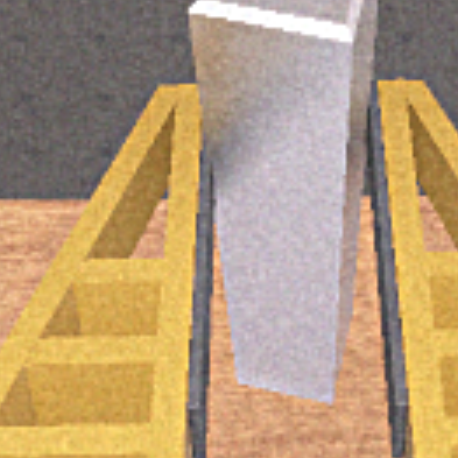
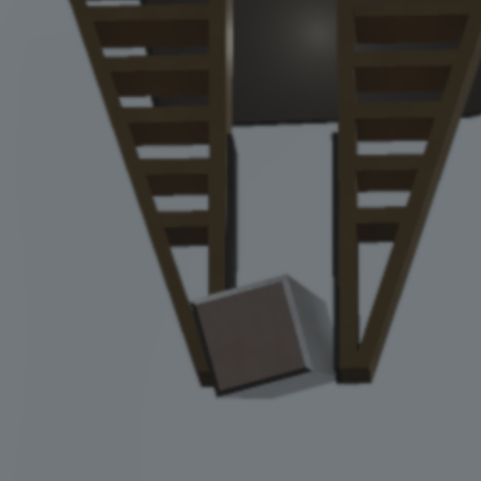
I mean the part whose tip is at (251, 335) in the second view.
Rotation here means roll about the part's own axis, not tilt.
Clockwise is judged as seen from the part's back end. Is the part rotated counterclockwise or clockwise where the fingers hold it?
clockwise
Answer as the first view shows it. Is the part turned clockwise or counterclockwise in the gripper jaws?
clockwise
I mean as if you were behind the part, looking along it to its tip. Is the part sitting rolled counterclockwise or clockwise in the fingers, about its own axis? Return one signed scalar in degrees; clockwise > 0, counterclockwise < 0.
+14
